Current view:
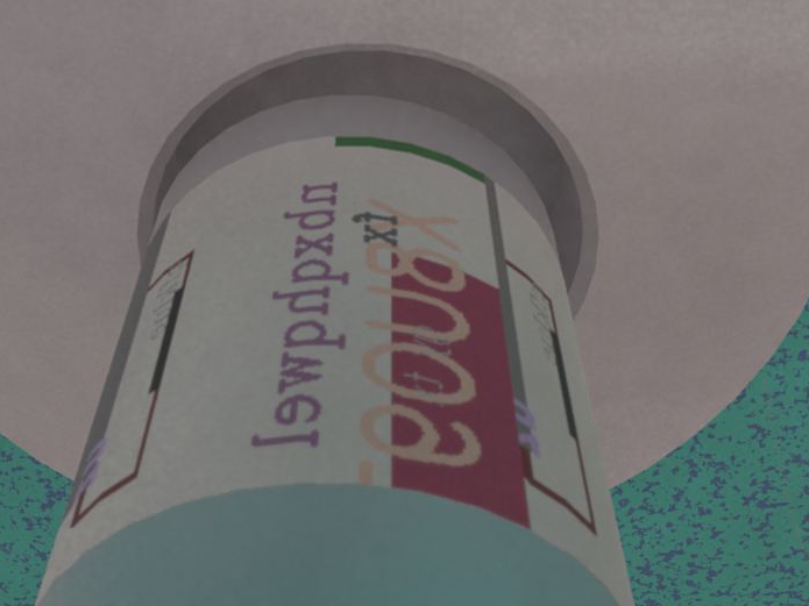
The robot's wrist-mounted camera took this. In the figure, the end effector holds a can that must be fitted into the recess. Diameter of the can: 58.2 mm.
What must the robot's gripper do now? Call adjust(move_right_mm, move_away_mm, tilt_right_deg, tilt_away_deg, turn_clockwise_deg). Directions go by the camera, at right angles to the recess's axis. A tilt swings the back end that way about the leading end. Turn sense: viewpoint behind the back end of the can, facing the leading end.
adjust(1.9, -0.2, 0, 0, 0)
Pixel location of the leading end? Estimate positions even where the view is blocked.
(353, 266)
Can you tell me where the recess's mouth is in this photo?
(367, 253)
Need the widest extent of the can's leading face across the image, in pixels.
373
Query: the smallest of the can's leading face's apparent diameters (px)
302
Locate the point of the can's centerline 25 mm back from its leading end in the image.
(348, 381)
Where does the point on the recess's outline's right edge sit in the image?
(582, 259)
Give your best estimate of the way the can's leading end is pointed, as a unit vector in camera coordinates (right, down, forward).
[0.02, -0.53, 0.85]
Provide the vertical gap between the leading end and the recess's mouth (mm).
3.3
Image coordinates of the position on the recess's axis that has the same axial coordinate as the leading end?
(366, 265)
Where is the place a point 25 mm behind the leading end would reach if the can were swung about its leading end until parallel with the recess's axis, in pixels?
(349, 381)
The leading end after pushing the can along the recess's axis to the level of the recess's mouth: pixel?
(354, 253)
